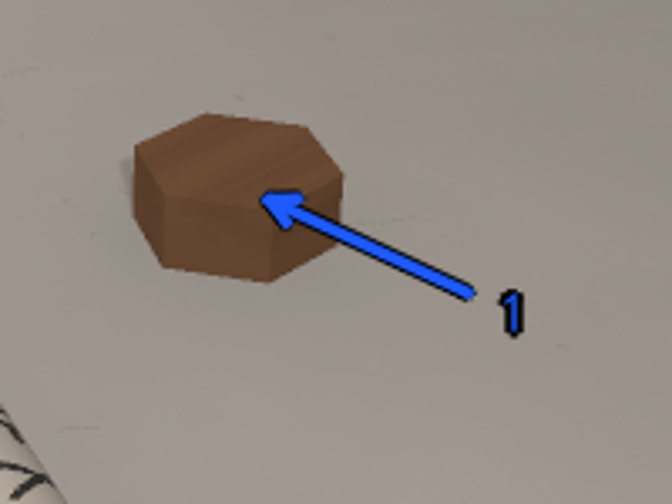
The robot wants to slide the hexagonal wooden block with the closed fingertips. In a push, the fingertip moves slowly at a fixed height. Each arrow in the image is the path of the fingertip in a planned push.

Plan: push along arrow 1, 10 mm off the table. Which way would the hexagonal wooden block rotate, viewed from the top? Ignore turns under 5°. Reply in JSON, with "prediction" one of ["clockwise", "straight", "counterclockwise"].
{"prediction": "straight"}
